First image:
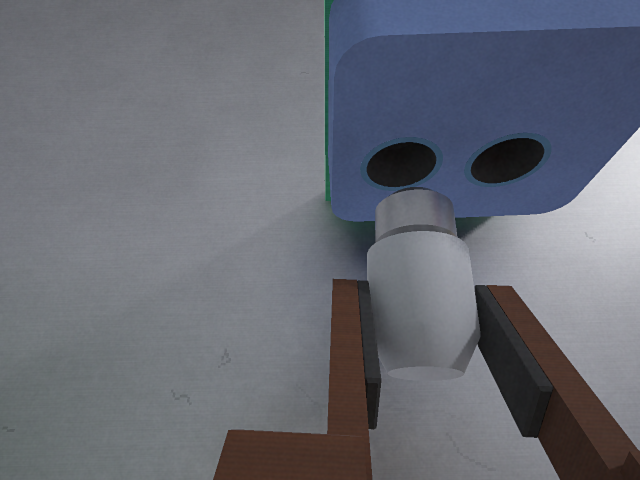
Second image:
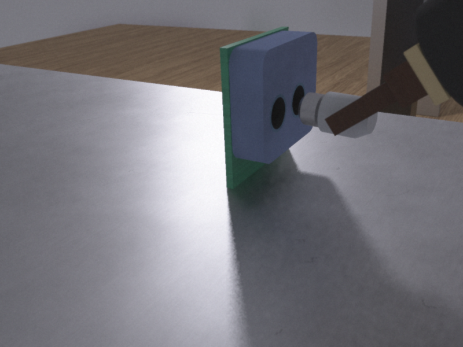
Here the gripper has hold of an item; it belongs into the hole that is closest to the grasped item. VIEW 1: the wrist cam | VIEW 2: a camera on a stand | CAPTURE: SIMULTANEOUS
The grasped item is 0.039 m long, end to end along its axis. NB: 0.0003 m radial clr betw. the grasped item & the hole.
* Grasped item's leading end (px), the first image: (412, 202)
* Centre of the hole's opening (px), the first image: (401, 166)
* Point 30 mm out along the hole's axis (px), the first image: (418, 268)
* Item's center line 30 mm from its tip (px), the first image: (421, 326)
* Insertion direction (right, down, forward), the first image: [-0.04, -0.87, 0.49]
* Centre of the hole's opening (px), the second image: (278, 113)
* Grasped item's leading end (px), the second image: (303, 107)
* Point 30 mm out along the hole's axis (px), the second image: (328, 120)
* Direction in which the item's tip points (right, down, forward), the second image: [-0.81, -0.23, 0.54]
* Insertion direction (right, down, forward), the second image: [-0.86, -0.18, 0.48]
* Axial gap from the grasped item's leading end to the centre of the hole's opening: 15 mm
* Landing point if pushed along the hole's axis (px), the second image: (278, 104)
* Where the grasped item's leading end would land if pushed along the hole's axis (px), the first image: (403, 152)

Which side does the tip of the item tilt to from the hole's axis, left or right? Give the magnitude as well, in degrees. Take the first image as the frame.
Right, 5.1°

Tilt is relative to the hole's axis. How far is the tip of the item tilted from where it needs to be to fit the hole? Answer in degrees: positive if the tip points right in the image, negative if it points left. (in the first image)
+5.1°

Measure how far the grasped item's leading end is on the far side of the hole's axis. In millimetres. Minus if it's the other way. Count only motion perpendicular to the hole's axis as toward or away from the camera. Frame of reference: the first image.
-5

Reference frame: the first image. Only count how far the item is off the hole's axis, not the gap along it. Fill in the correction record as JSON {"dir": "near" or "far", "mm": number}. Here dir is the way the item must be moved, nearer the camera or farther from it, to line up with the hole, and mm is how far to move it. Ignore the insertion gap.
{"dir": "far", "mm": 5}

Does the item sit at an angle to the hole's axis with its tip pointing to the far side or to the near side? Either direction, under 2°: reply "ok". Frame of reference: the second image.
Far side
